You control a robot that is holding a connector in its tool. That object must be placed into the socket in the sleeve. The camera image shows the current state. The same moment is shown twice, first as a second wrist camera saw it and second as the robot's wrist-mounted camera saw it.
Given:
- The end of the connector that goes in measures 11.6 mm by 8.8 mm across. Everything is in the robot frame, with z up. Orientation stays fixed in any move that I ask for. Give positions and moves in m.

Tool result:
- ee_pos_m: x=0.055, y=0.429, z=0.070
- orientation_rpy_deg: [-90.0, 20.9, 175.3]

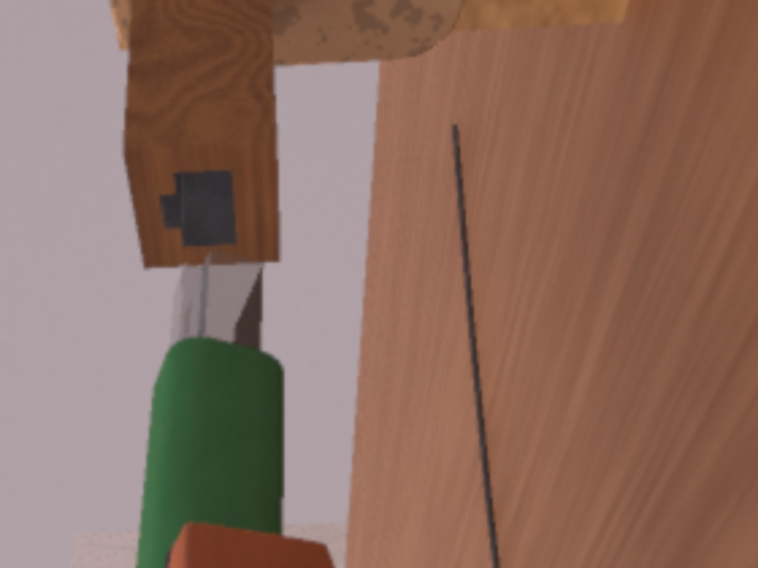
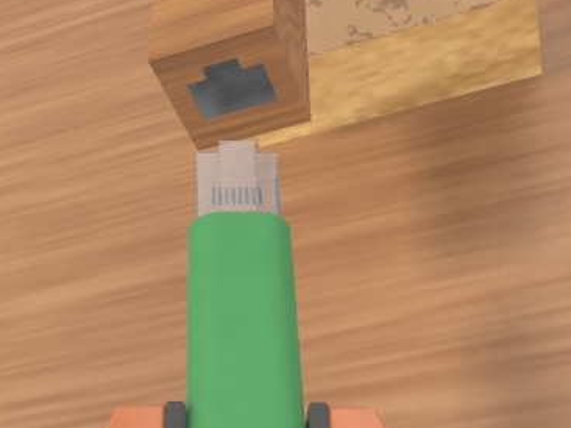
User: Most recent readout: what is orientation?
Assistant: [-90.0, 20.9, 175.3]
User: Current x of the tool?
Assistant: 0.055
